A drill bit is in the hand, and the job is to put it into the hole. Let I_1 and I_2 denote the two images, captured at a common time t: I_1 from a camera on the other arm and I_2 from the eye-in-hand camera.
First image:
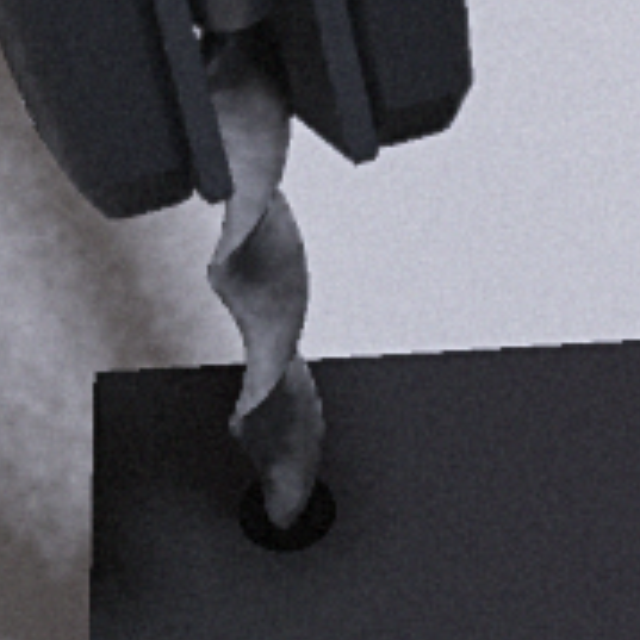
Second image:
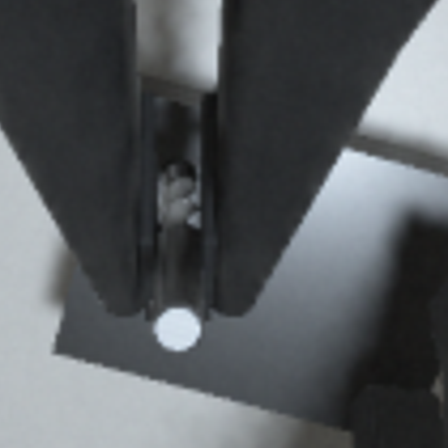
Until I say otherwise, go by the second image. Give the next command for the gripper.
It's lined up and straight, so guide it straight in.
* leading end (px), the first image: (283, 491)
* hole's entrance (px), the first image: (286, 510)
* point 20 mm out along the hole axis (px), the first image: (258, 273)
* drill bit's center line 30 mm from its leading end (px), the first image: (236, 102)
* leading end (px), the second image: (178, 177)
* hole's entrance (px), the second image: (178, 176)
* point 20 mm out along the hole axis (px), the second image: (178, 209)
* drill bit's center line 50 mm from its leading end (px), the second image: (178, 278)
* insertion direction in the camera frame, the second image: [0.00, -0.24, 0.97]
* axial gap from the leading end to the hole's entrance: 1.6 mm
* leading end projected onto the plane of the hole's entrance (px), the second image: (178, 175)
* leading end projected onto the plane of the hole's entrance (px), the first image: (285, 508)
